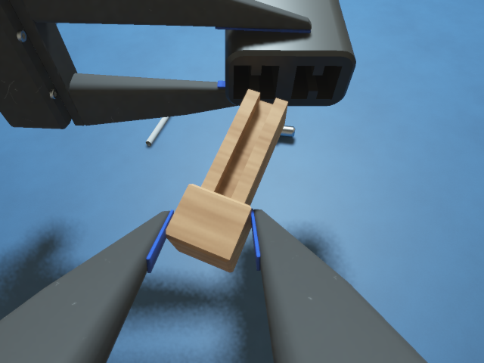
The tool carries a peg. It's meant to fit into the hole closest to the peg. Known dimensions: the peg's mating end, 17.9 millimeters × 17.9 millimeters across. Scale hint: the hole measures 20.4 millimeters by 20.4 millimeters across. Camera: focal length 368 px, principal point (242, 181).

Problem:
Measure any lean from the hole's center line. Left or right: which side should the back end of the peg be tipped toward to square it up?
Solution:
Right

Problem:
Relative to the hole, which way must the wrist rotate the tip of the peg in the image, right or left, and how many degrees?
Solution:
Left, 25 degrees

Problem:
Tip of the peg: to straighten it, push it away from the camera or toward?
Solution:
Away

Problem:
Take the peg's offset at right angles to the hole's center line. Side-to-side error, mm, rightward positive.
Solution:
4.6 mm

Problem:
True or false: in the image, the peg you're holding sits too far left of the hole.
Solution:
False

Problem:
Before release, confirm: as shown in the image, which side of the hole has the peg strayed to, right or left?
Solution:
Right
